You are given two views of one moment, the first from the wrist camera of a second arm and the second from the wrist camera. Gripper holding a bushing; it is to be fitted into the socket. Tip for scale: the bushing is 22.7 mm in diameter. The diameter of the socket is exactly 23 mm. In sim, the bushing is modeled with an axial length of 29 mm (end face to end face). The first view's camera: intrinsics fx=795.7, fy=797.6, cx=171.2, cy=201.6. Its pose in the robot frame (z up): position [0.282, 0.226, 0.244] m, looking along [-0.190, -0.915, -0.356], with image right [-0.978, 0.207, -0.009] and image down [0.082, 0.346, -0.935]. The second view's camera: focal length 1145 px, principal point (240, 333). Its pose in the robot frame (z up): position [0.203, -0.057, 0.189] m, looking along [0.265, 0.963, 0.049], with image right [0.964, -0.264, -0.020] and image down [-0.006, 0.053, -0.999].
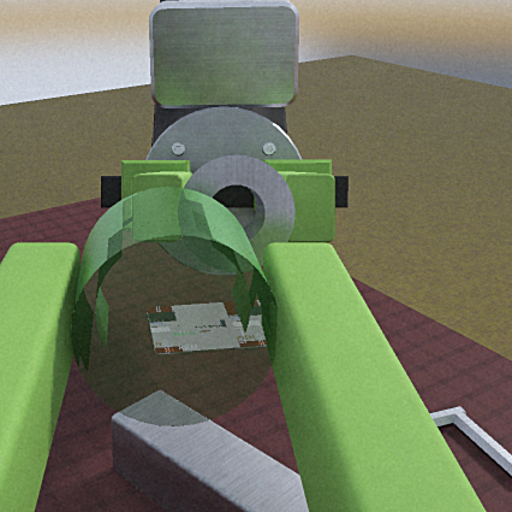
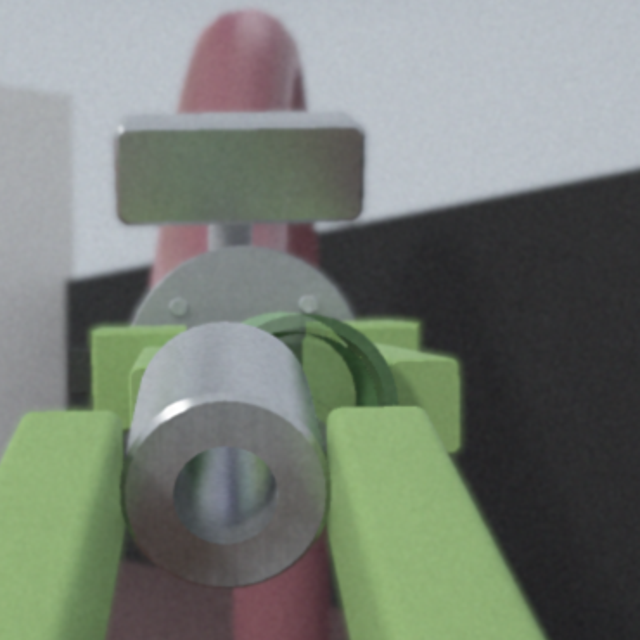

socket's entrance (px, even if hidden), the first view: (167, 270)
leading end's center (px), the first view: (236, 213)
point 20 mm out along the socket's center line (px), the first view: (162, 232)
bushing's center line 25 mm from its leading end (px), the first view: (232, 207)
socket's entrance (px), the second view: (305, 409)
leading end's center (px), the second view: (224, 405)
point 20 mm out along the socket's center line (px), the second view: (330, 423)
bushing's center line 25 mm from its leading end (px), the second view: (225, 480)
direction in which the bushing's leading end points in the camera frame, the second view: [-0.02, -0.27, 0.96]
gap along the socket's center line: 21.7 mm
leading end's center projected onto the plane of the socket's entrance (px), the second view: (209, 392)
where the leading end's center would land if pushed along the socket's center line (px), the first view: (253, 252)
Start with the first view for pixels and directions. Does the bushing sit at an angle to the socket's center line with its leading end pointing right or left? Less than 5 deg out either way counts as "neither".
neither
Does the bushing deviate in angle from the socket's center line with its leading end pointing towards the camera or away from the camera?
towards
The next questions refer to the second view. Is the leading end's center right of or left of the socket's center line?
left
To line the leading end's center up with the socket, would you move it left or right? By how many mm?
right, 14.5 mm
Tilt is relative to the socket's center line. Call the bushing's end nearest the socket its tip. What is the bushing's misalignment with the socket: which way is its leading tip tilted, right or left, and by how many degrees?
Right, 5 degrees
